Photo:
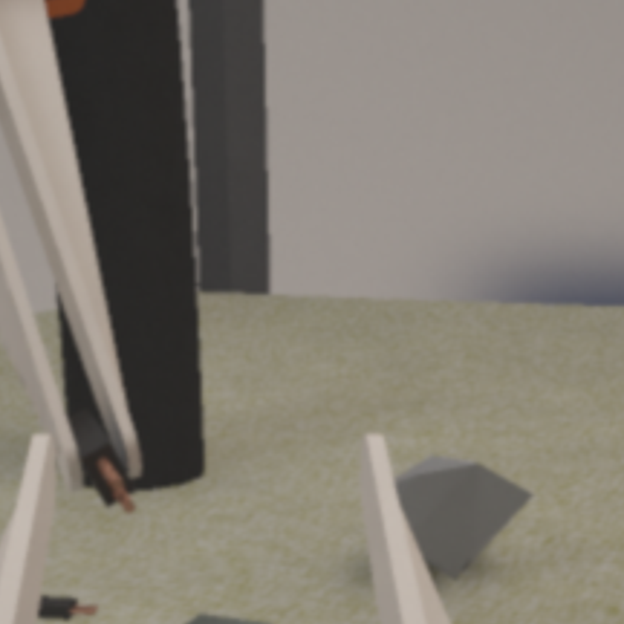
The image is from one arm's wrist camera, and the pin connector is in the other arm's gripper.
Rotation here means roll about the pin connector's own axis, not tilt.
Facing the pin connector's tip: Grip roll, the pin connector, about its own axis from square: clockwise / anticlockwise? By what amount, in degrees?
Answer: anticlockwise, 17°

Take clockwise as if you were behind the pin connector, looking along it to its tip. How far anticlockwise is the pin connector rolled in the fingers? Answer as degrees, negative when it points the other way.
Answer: -17

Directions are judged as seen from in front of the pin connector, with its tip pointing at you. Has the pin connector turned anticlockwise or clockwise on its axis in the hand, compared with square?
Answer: anticlockwise

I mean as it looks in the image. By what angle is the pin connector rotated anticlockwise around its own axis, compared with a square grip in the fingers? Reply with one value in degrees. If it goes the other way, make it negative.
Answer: 17
